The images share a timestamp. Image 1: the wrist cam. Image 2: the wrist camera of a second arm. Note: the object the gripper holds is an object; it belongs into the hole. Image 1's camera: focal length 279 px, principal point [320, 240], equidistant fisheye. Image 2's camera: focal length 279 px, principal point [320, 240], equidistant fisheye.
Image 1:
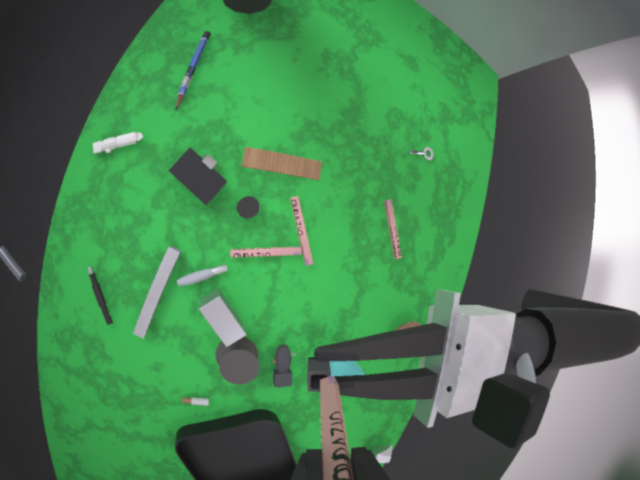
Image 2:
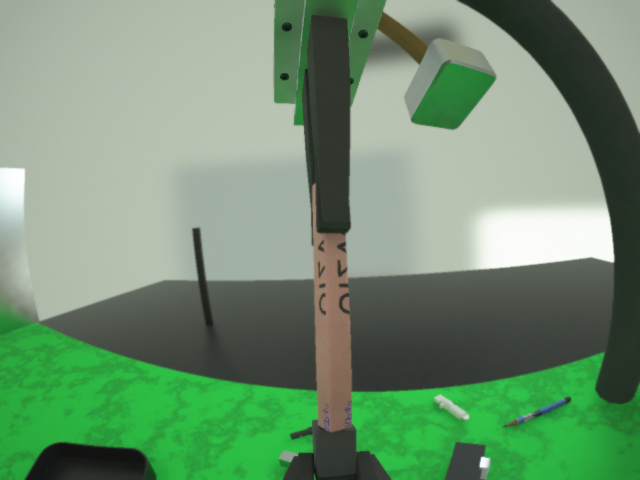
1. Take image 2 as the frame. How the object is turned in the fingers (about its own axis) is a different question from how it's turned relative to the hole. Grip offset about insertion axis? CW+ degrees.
-20°

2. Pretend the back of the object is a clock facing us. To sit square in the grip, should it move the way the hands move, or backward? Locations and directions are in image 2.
It should move the way the hands move, 20°.

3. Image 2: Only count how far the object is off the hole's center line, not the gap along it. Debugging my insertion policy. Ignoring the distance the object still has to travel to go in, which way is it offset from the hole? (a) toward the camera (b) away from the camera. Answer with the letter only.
a

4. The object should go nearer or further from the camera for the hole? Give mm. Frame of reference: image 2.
Further, 5.8 mm.

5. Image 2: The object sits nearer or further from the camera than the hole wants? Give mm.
Nearer, 5.8 mm.

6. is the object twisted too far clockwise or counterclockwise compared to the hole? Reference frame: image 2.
counterclockwise

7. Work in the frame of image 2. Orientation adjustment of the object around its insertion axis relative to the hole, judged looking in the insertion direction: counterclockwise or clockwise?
clockwise

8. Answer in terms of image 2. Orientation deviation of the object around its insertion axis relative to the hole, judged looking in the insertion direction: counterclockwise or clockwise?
counterclockwise

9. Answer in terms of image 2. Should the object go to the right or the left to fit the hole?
It should go to the left.

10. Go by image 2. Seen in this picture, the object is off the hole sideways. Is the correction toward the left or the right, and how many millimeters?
Toward the left, 0.6 mm
